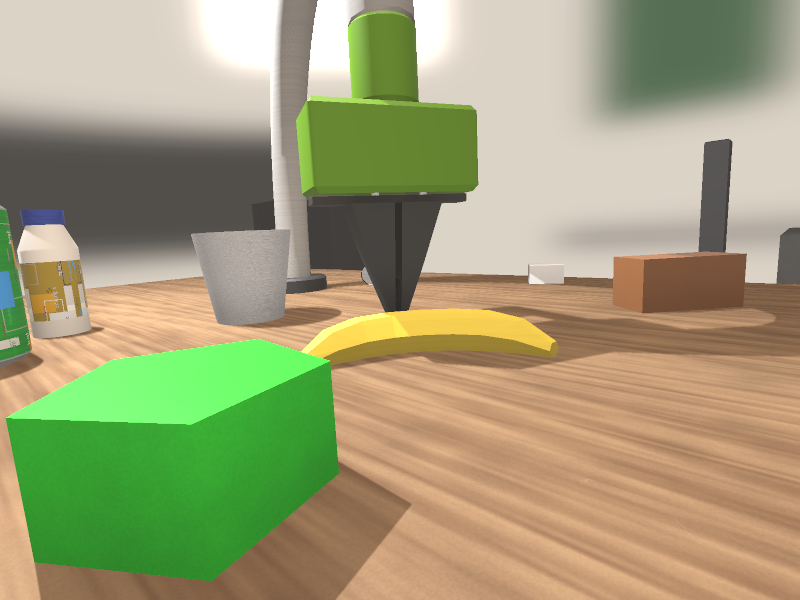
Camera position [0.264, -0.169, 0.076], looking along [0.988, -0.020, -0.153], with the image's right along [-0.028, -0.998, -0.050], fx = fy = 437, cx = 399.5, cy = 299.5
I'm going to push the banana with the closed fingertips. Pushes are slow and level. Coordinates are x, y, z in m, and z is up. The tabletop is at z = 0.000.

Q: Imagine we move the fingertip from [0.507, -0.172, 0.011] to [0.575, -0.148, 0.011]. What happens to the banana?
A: It slides, and turns clockwise by about 45° (seen from above).
